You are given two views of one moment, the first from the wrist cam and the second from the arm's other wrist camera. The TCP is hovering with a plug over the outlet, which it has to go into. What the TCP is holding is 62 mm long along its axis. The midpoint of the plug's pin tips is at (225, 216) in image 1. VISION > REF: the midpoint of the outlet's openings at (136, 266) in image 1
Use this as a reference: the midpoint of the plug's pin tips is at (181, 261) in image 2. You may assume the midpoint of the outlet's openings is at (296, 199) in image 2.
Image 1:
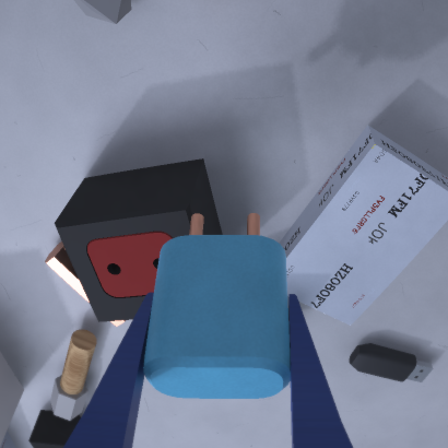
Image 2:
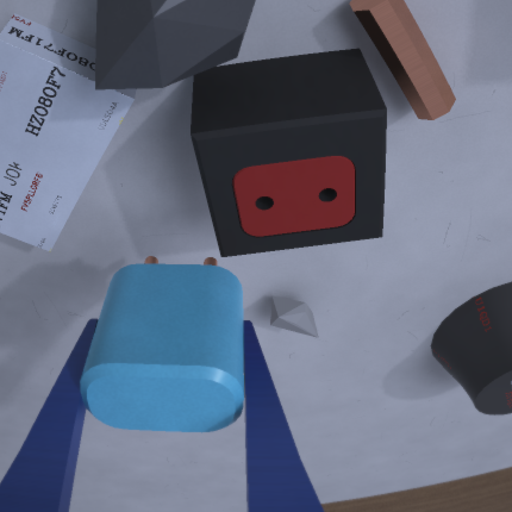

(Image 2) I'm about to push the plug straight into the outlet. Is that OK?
Not yet. Swing the plug's rear end 14° away from the viewer, pivoting on its tip. Roll it 10° anticlockwise, as seen from its rear end. Move the plug 36 mm to the right and 22 mm toward the viewer. Then guide it straight in.
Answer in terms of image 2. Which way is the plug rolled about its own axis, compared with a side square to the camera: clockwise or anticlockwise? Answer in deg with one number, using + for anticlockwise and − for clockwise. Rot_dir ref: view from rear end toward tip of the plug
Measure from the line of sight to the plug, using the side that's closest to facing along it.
+9
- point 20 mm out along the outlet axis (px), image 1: (124, 301)
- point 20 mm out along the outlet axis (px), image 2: (304, 248)
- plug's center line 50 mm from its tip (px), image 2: (165, 371)
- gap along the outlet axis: 2 mm
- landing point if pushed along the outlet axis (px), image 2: (181, 255)
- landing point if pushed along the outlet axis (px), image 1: (226, 212)
